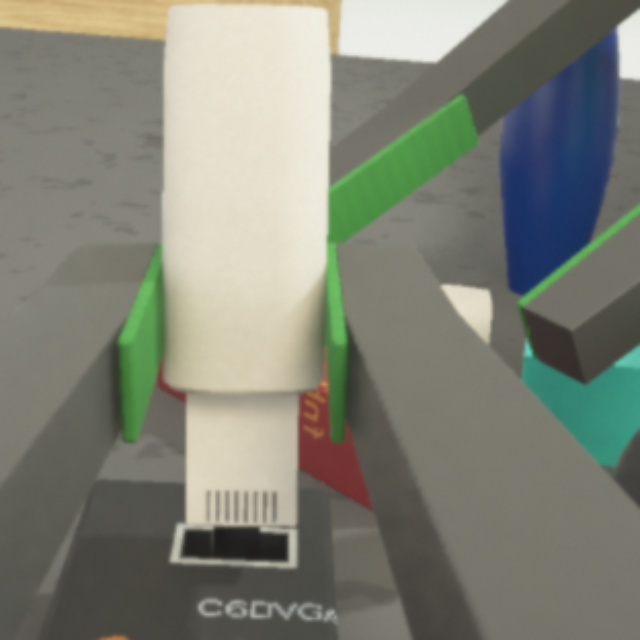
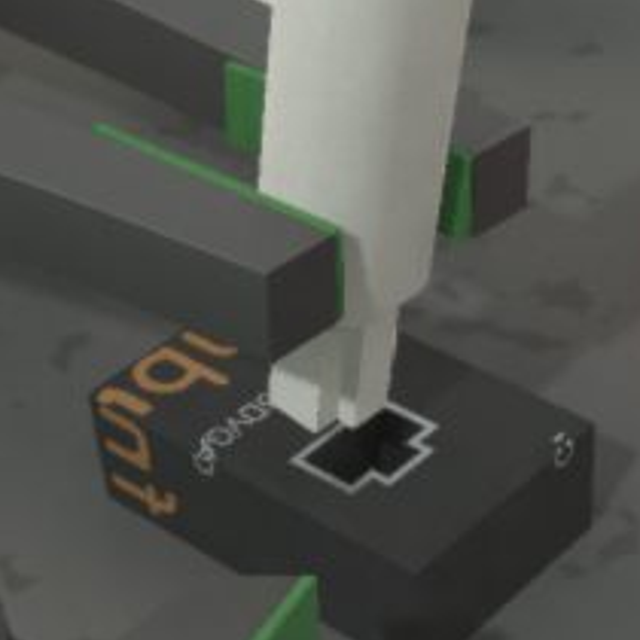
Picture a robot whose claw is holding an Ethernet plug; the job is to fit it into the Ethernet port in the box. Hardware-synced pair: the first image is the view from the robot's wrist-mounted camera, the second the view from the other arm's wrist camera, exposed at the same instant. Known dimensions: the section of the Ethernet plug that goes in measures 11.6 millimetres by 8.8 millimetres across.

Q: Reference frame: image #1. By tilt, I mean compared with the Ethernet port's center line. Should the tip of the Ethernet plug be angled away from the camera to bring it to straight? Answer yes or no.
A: yes

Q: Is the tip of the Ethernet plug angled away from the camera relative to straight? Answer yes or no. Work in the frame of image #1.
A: no

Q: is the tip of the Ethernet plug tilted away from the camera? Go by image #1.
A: no

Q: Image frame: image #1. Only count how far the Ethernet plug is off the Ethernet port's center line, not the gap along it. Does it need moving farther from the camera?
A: Yes.

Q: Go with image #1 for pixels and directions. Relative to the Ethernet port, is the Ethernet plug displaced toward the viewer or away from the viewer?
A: Toward the viewer

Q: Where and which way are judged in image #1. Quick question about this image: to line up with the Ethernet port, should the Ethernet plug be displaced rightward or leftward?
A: It should be displaced leftward.

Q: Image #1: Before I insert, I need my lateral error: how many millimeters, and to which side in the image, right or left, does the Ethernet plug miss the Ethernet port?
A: 1 mm, right

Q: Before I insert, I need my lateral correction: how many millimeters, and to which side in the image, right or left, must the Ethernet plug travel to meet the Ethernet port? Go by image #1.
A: 1 mm, left
